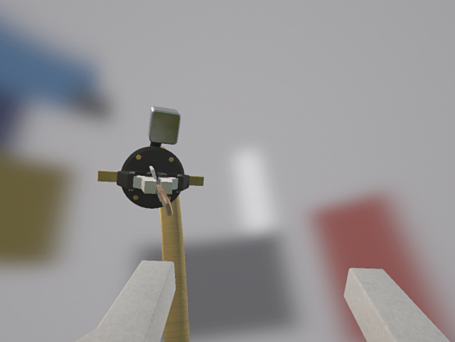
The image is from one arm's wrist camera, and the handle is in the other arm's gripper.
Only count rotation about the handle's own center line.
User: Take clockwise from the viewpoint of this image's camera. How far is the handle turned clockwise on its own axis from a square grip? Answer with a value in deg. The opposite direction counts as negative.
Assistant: -19.2
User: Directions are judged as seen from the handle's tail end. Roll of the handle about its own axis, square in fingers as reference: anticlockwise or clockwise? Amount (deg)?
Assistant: clockwise, 19.2 degrees
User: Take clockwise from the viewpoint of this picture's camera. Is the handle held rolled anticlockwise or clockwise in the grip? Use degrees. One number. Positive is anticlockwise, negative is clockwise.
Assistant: 19.2
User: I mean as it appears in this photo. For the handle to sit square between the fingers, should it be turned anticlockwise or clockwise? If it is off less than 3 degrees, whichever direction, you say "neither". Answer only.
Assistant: clockwise
